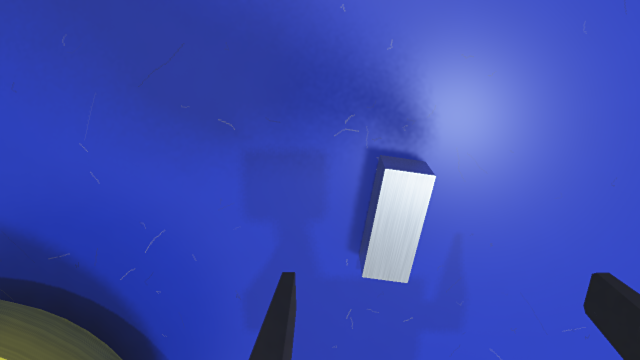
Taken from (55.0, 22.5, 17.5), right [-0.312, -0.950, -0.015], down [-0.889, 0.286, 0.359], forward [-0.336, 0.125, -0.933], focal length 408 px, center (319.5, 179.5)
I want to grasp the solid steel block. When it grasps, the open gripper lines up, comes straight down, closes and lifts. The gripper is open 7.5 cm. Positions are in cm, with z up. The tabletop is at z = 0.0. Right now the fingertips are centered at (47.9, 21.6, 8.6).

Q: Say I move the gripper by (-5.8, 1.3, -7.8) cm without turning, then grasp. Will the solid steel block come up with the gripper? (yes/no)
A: no
